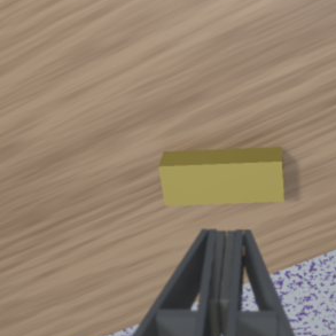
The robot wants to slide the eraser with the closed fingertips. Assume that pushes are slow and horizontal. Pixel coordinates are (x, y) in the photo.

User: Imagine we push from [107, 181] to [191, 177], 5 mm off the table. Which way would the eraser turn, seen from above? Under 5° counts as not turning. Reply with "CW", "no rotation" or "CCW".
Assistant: no rotation
